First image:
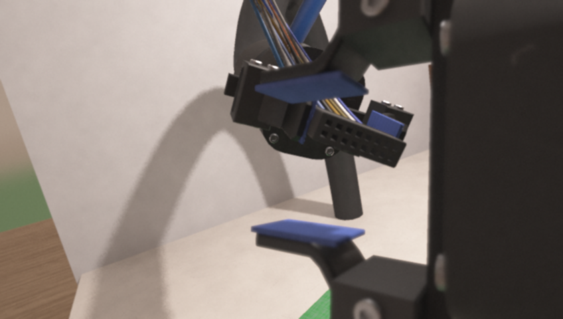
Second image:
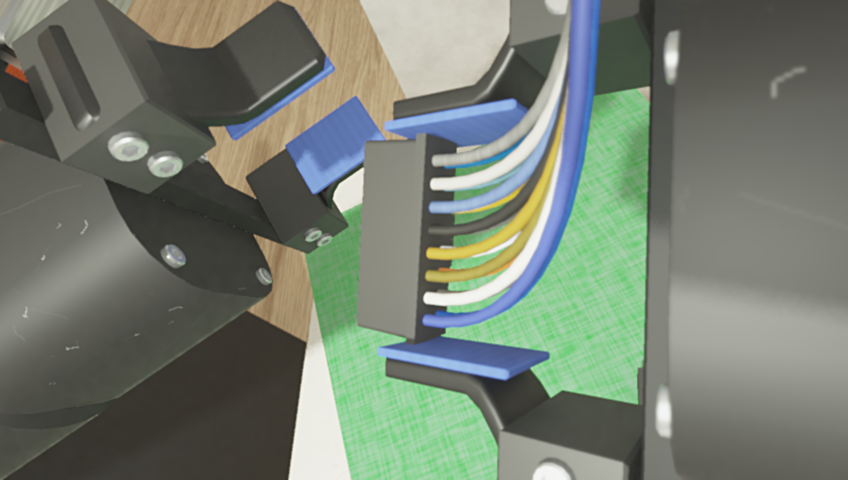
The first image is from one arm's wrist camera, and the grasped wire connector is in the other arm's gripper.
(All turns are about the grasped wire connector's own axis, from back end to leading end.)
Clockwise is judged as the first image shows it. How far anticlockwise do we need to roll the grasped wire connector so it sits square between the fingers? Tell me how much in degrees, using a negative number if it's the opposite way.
+5

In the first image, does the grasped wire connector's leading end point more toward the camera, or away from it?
toward

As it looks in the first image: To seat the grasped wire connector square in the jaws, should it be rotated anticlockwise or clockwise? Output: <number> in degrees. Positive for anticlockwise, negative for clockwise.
+5
